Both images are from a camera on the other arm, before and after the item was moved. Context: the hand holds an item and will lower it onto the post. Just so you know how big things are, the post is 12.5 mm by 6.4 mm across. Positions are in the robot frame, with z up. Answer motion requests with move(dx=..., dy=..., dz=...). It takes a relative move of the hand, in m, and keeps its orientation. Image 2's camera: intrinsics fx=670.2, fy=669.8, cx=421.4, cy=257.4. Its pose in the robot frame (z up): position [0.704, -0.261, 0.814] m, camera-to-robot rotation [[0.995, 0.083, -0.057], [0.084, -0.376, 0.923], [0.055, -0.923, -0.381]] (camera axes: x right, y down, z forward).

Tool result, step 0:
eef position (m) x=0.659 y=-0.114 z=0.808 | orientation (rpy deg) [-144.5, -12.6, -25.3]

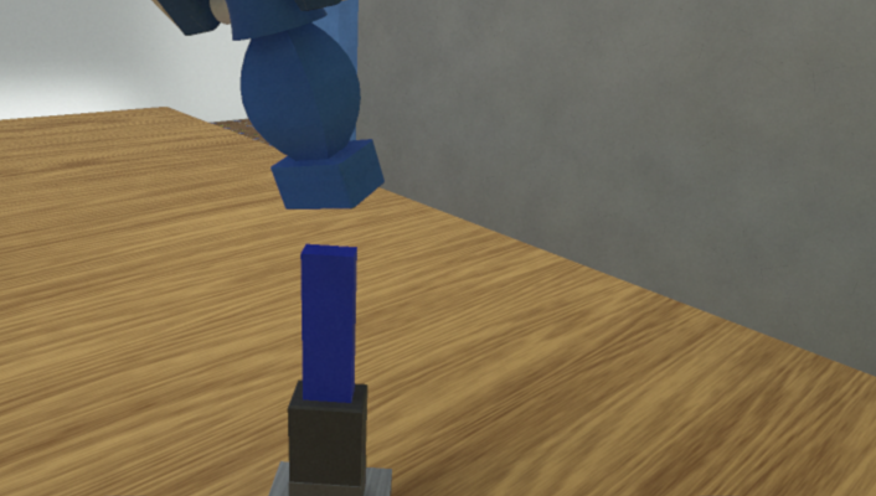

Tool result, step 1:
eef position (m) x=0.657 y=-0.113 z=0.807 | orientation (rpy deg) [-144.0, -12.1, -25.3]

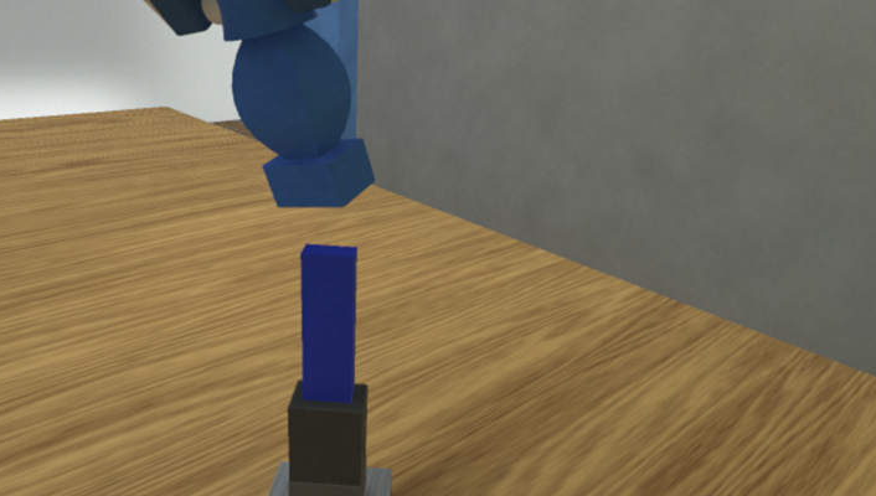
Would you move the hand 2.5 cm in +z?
move(dx=0.000, dy=0.000, dz=0.025)
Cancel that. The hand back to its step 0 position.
move(dx=0.002, dy=-0.001, dz=0.001)
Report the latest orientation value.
[-144.0, -12.1, -25.3]
